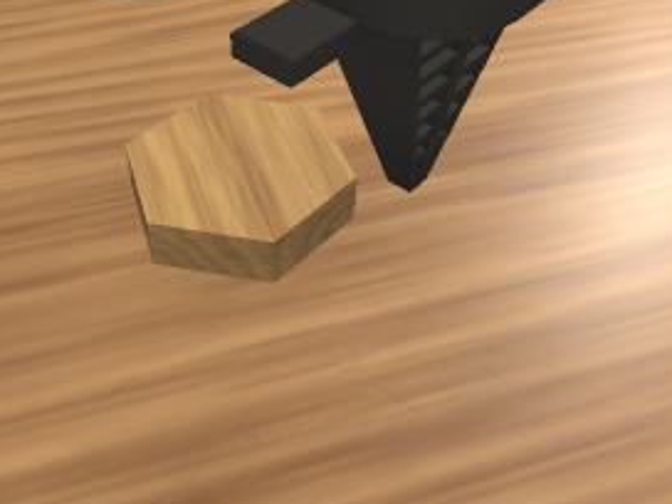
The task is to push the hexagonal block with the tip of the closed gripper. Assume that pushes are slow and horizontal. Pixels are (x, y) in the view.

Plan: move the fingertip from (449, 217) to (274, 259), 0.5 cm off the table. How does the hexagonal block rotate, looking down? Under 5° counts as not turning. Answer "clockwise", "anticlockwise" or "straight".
clockwise
